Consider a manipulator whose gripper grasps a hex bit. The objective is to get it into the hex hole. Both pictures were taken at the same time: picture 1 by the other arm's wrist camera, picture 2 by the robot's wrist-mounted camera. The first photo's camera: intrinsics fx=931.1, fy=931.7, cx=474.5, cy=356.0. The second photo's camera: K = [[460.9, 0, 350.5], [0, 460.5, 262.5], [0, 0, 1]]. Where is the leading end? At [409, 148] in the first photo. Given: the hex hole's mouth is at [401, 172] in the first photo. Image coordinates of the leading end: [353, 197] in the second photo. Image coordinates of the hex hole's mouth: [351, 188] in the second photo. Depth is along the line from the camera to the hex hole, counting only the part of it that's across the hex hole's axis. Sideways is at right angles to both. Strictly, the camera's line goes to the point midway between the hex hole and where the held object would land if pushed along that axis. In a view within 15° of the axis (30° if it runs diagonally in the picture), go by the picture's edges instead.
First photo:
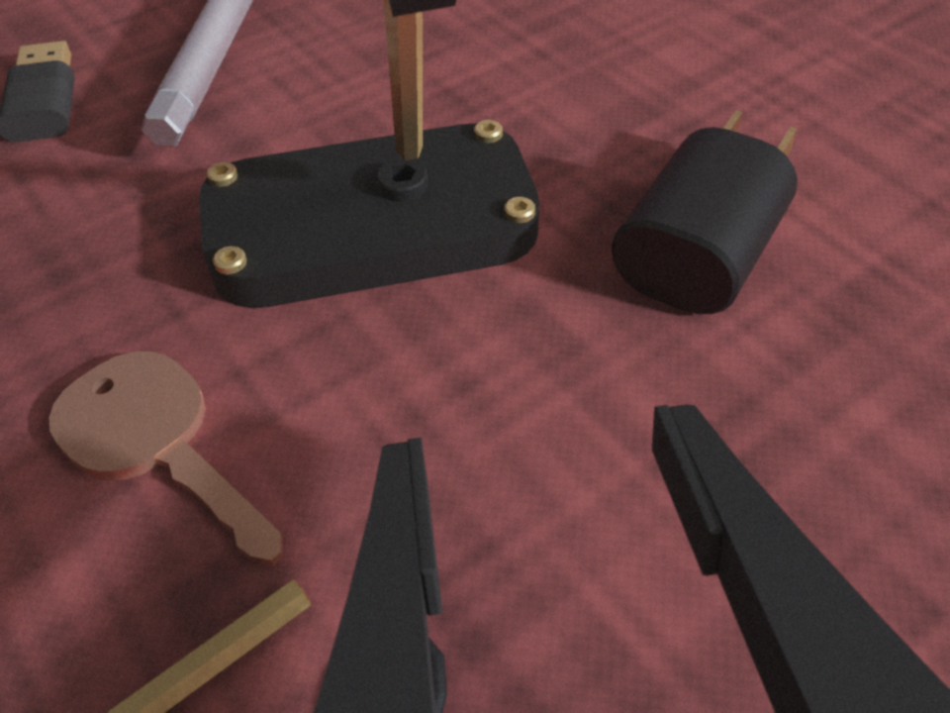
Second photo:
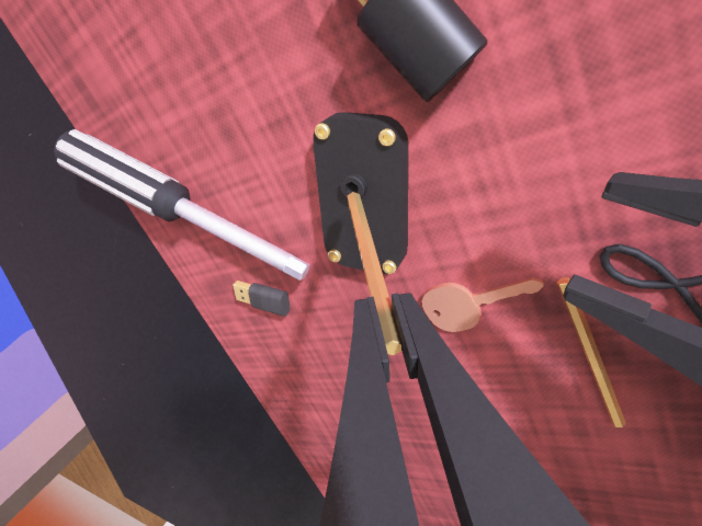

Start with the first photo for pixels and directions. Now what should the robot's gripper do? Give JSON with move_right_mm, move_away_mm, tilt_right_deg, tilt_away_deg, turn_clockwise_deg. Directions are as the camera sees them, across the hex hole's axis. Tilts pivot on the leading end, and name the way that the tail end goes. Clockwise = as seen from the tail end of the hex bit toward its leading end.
{"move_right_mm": -2.1, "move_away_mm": 5.3, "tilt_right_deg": -1, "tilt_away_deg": 32, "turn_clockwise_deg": 0}
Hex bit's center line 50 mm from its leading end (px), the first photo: [404, 25]
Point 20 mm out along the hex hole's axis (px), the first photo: [393, 93]
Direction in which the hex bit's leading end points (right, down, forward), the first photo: [-0.05, 0.15, 0.99]
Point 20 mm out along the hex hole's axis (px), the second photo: [330, 210]
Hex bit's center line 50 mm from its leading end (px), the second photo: [373, 274]
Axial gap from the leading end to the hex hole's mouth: 1.0 cm
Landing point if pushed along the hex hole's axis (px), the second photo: [363, 187]
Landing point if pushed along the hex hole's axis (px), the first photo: [412, 187]
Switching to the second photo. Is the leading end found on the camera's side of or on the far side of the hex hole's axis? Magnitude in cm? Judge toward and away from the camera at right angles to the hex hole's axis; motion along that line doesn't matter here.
Camera's side, 0.5 cm
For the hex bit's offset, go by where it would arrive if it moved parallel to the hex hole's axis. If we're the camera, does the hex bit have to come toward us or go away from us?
away from us
